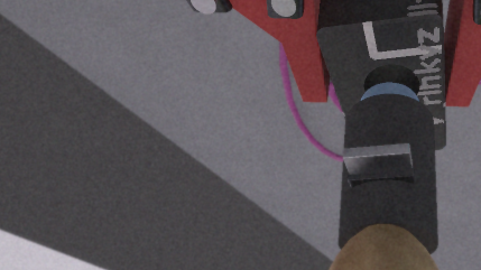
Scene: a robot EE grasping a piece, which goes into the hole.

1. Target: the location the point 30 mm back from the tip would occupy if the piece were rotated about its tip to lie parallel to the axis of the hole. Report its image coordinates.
(388, 230)
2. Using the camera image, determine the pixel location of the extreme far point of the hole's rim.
(391, 106)
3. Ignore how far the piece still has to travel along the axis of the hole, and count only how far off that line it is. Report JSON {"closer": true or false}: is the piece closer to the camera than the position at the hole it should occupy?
{"closer": true}
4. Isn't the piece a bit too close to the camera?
Yes
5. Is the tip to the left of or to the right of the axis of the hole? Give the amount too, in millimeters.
Left, 0.4 mm
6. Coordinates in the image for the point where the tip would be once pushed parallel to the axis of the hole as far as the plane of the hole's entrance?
(390, 68)
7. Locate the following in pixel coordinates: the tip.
(389, 104)
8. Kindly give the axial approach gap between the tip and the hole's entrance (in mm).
10.0 mm
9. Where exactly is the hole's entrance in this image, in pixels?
(391, 87)
